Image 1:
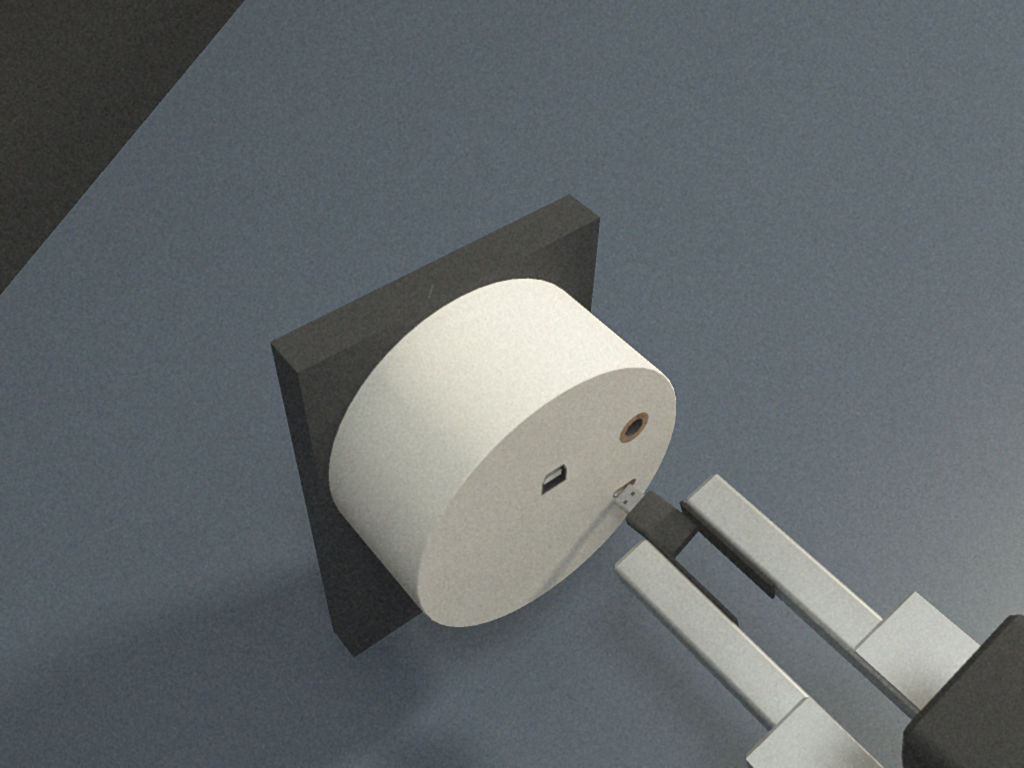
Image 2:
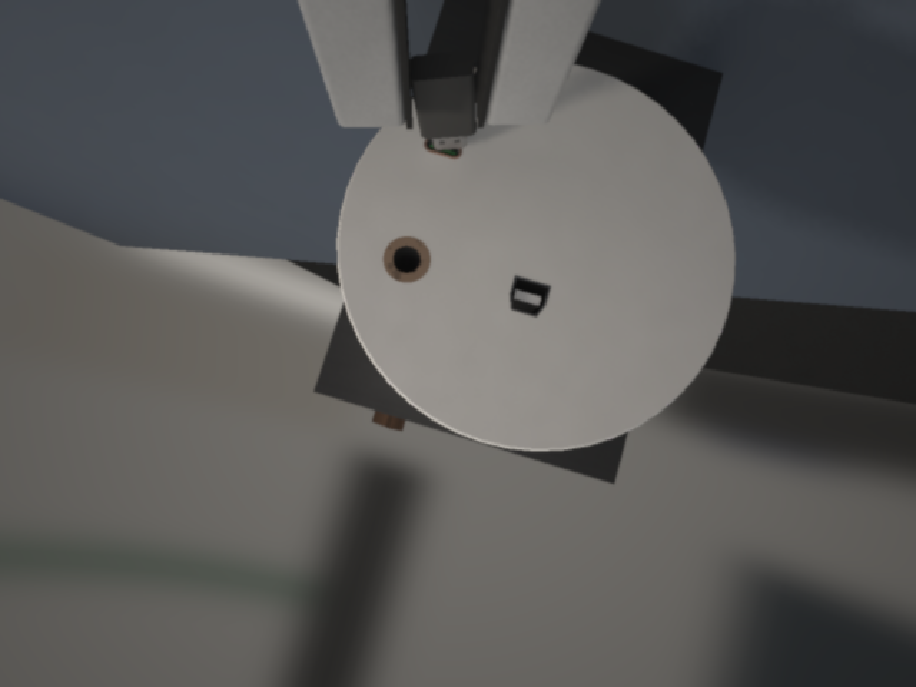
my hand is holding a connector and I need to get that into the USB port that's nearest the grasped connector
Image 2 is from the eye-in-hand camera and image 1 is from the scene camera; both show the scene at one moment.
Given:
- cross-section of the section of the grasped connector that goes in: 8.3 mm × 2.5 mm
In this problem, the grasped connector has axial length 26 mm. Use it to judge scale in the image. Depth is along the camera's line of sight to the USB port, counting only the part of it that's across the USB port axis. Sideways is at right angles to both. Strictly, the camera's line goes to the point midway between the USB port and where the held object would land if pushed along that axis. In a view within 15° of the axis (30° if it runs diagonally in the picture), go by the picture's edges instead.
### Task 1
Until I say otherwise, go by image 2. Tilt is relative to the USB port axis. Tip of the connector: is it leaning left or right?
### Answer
Right.

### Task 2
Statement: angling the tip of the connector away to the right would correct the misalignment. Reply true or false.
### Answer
false

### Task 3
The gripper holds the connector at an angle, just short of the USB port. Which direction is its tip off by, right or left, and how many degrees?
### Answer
Right, 6.3 degrees

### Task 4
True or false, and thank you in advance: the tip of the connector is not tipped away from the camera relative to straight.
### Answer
True

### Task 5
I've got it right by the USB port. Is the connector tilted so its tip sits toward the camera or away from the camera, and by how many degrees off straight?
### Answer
Tip toward the camera, 2.0°

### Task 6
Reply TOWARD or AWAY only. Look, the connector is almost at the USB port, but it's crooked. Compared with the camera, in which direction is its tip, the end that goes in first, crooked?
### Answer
TOWARD

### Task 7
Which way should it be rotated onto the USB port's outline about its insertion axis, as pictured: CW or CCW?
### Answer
CW

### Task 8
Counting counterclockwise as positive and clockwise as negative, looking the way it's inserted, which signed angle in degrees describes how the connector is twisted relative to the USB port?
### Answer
19.3°

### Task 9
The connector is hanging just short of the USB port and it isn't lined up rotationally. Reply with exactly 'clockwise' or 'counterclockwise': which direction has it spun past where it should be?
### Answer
counterclockwise

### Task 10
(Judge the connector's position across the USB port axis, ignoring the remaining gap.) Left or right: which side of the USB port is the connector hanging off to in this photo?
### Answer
right

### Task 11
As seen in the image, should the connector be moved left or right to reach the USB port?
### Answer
Left

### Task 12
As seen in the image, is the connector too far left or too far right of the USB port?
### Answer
Too far right
